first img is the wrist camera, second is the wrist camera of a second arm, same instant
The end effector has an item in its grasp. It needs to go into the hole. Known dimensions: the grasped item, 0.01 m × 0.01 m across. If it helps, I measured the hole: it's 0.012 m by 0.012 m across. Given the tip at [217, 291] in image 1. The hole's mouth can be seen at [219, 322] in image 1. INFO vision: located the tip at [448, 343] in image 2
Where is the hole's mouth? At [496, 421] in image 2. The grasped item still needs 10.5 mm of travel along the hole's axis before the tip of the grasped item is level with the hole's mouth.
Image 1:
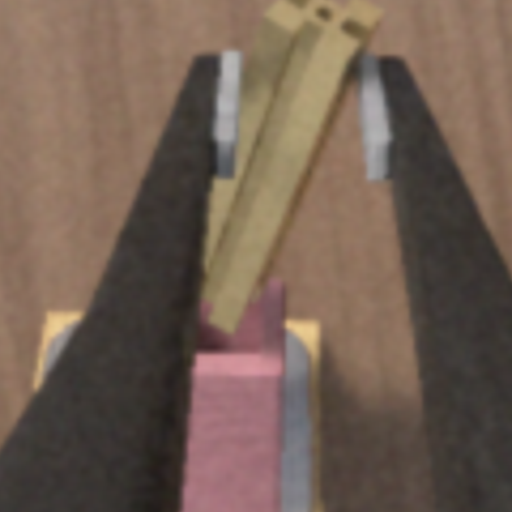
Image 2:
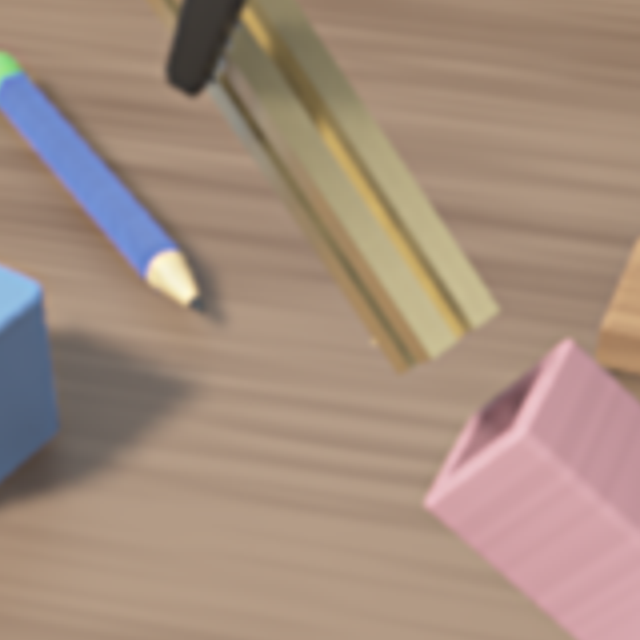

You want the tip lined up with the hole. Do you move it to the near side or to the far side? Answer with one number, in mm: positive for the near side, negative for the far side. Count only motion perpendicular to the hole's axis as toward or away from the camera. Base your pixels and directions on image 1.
-3.7
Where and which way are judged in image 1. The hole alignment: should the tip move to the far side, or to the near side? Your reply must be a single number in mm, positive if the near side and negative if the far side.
-3.7
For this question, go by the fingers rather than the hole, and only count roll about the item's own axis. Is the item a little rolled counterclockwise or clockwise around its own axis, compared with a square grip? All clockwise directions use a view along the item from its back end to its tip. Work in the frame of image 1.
Clockwise
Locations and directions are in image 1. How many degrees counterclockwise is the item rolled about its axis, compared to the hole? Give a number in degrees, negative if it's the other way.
-26
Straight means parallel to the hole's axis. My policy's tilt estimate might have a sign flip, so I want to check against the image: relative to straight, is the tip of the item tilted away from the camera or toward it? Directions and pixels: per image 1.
The tip is tilted away from the camera.
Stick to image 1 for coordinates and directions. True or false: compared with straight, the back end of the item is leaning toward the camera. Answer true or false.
true
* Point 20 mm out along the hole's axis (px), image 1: [217, 223]
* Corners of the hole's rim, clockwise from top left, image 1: [179, 290], [262, 292], [261, 355], [173, 352]
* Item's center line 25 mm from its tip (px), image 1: [262, 177]
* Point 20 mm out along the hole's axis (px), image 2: [366, 304]
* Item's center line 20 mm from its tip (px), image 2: [347, 192]
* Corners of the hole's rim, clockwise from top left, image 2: [481, 415], [545, 365], [512, 428], [446, 477]
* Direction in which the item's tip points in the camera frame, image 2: [0.56, 0.82, 0.12]
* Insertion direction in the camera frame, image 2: [0.75, 0.64, 0.19]
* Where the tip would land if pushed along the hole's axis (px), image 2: [516, 405]
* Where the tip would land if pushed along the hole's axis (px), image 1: [219, 341]
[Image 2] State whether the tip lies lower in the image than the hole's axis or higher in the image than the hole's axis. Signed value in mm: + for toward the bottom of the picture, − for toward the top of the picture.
-2.9
